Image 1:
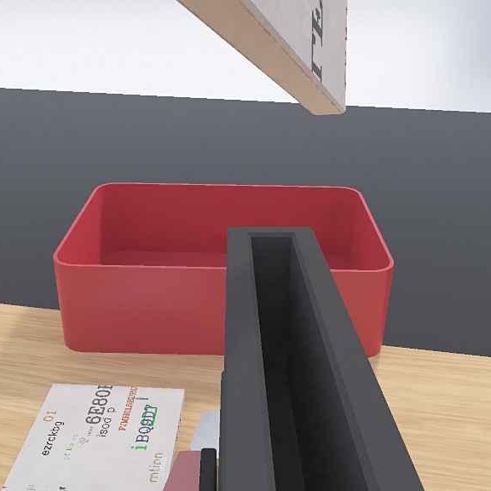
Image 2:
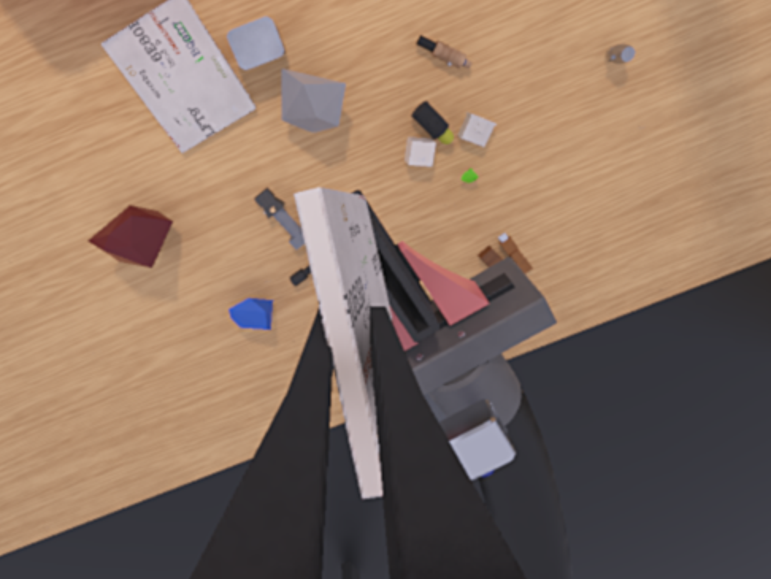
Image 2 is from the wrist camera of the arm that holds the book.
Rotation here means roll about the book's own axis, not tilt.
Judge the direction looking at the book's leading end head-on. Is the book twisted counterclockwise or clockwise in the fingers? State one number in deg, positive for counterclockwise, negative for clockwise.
-14
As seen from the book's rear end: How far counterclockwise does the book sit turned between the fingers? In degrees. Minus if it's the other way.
14
